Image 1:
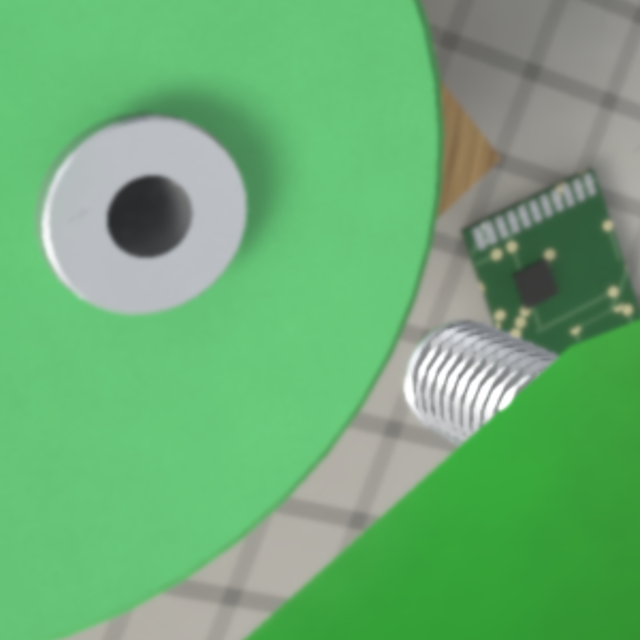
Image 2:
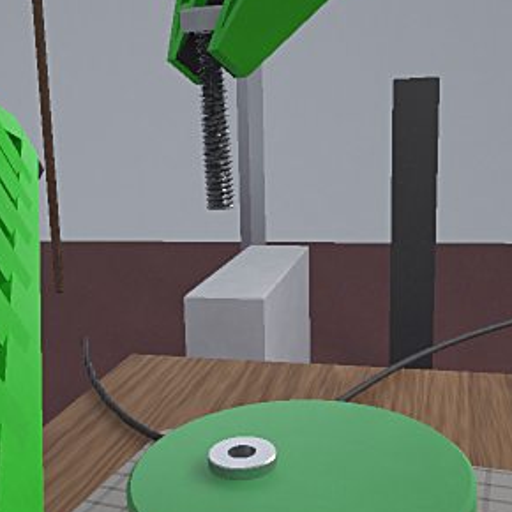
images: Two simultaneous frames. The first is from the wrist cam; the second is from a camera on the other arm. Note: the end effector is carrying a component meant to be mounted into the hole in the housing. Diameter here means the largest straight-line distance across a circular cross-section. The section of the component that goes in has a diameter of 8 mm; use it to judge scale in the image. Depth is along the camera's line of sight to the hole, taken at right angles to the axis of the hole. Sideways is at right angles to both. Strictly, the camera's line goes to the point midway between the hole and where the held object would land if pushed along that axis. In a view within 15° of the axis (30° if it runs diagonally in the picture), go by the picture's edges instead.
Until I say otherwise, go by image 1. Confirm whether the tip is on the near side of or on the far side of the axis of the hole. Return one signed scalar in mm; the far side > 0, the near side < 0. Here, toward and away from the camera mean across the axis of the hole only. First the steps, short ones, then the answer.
Image 1: tip at (456, 374), hole at (150, 216)
Image 2: tip at (220, 207), hole at (241, 451)
Let g be the gap along the axis, d the offset away from image 1's camera, and s the offset downward in image 1
s ≈ -1.0 mm
In image 1 it looks 22.9 mm out along the axis: 0.32 g + 0.95 d + 0.01 s = 22.9
In image 2 it looks 65.4 mm out along the axis: 0.89 g + 0.25 d + 0.38 s = 65.4
Solving: g = 74.2 mm, d = -0.9 mm
Answer: -0.9
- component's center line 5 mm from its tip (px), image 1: (487, 390)
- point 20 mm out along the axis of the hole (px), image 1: (211, 251)
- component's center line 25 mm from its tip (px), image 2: (214, 114)
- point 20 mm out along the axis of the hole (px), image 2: (236, 389)
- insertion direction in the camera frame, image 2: [0.10, 0.96, 0.25]
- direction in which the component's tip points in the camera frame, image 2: [0.08, 0.96, 0.28]
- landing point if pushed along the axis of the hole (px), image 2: (242, 453)
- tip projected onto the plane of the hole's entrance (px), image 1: (148, 204)

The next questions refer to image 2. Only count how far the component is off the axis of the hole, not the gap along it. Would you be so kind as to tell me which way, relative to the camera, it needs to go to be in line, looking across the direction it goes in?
Away from the camera

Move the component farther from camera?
Yes

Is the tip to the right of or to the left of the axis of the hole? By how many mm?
right, 0.2 mm

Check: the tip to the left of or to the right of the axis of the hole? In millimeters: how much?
right, 0.2 mm
